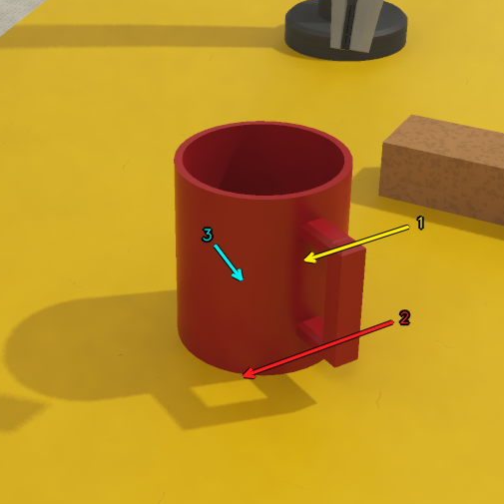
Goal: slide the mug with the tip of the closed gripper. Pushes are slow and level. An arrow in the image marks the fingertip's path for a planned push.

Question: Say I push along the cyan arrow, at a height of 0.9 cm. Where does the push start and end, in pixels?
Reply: From [215, 245] to [241, 279]

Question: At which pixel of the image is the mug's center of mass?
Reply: [268, 263]

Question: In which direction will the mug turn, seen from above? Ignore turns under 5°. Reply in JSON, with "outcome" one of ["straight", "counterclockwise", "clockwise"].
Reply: {"outcome": "straight"}
